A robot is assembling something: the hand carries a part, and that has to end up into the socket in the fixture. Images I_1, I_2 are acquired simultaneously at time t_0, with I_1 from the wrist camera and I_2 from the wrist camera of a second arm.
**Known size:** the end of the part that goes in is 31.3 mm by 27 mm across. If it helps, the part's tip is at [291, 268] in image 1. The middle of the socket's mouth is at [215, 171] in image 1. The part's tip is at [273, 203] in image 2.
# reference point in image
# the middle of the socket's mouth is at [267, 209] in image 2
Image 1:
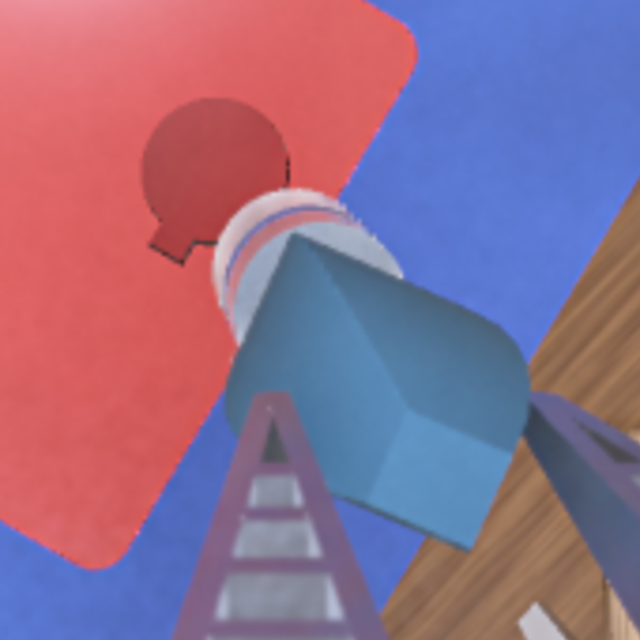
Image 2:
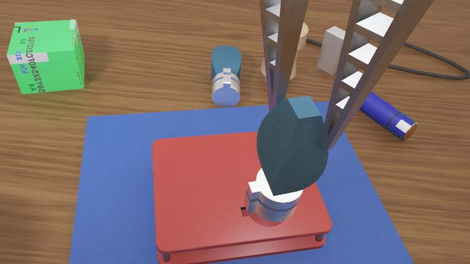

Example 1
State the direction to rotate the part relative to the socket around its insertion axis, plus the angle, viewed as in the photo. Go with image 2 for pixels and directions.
clockwise, 6°
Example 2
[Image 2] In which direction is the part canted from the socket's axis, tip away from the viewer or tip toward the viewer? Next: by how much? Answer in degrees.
Away, 2°
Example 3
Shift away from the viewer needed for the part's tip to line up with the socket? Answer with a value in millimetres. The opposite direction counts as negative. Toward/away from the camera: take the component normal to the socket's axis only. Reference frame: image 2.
+14.0
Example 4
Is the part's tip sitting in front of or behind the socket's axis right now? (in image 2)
In front
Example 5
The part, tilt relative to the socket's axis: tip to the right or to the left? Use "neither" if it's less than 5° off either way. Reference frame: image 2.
neither
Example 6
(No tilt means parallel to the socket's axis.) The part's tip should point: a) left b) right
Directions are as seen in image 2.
b
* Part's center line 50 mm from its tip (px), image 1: [368, 377]
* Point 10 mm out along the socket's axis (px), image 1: [220, 184]
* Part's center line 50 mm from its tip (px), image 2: [290, 150]
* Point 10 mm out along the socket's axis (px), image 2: [269, 200]
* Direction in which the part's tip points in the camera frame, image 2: [-0.10, 0.67, 0.73]
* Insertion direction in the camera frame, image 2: [-0.07, 0.71, 0.70]
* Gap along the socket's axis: 27.1 mm
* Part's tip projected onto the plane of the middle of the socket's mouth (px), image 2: [267, 227]
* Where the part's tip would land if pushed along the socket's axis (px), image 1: [269, 226]
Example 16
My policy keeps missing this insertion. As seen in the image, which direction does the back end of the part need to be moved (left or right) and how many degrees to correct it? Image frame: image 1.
Left, 3 degrees
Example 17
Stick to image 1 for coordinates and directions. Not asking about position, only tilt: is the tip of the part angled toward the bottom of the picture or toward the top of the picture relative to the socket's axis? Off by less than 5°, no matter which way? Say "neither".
neither
